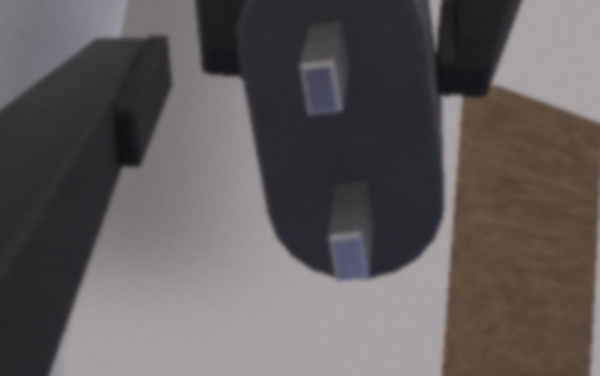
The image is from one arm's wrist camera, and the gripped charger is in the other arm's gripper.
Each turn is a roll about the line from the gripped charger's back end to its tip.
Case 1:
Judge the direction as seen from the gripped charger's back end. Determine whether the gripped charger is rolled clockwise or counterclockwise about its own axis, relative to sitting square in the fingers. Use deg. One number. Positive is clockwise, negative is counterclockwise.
12.5
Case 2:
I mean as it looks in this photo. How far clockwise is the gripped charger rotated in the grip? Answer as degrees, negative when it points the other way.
-12.5
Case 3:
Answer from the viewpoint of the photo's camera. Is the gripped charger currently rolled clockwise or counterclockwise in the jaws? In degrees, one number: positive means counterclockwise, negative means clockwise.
12.5
